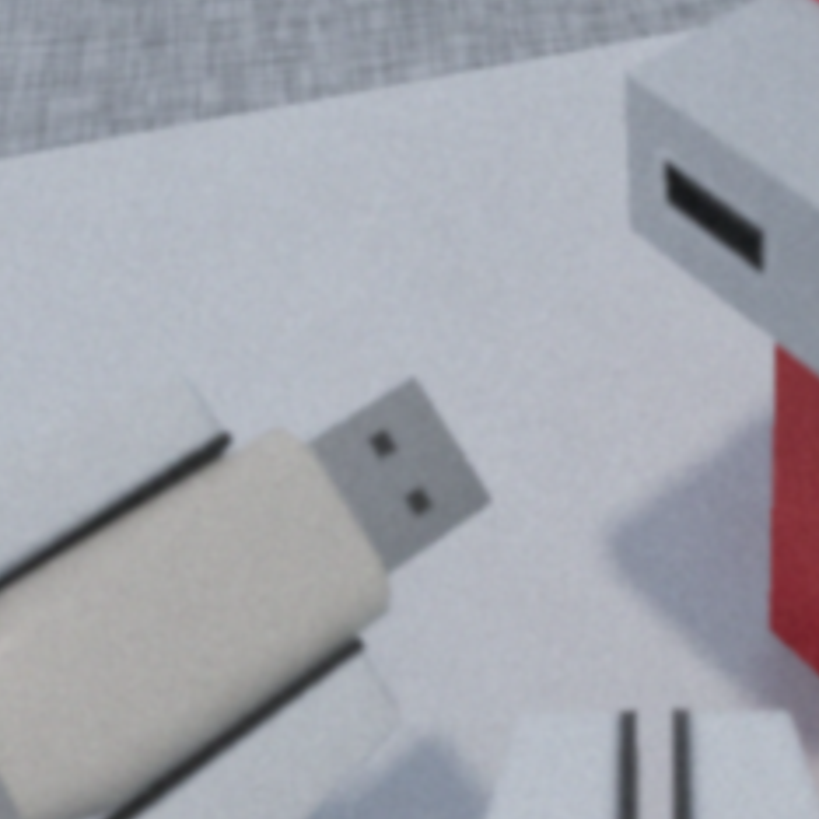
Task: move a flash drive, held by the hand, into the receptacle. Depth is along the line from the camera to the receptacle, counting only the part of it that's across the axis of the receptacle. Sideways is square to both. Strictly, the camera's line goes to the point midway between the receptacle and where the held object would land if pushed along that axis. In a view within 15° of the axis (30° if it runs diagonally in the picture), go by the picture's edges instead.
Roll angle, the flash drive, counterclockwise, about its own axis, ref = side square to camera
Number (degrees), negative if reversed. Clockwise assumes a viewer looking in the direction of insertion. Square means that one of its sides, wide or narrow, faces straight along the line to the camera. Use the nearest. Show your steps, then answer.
Across its tip, its midline runs from (405, 382) to (485, 507)
Square to the camera, that would run from (406, 381) to (484, 508)
So it's rolled about 2° counterclockwise
Answer: 2
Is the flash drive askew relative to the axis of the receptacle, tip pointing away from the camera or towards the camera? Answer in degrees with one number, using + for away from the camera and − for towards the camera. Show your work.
If it were straight, the flash drive would be seen about 69° from end-on
It's seen about 63° from end-on
Its tail end leans 69 - 63 = 6° towards the camera, so its tip points away from the camera
Answer: 6
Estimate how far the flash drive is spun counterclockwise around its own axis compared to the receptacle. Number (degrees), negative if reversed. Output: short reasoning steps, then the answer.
Across its tip, its midline runs from (405, 382) to (485, 507)
Matched to the receptacle, that would run from (398, 406) to (494, 484)
So it's rolled about 36° clockwise
Answer: -36
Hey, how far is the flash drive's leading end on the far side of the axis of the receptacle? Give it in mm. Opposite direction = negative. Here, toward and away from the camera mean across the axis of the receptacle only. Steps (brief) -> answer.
Tip at (445, 444), receptacle at (713, 216)
Gap along the axis ≈ 27.7 mm
Pushed straight in, it lands at (696, 283)
Its miss has a component of 50.4 px away from the camera
Scale that way ≈ 5.63 px/mm
Offset = 50.4 / 5.63 = 9.0 mm
Answer: 9.0
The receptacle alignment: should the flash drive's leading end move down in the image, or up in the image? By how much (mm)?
4.1 mm up
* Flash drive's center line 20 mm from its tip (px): (242, 578)
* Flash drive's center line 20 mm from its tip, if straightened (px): (233, 580)
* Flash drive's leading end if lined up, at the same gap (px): (453, 378)
